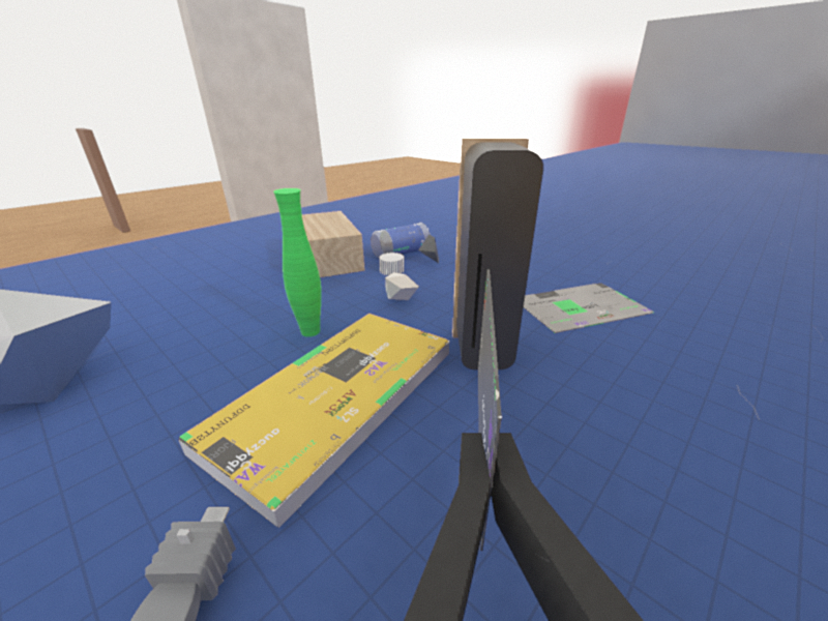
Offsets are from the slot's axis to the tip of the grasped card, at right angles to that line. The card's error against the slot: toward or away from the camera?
Toward

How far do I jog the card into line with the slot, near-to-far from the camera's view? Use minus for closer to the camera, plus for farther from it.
+2.6 mm

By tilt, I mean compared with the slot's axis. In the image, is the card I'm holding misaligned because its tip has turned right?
Yes

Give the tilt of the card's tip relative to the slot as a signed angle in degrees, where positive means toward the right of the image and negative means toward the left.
+7°

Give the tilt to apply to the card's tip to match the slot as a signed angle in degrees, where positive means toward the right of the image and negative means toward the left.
-7°
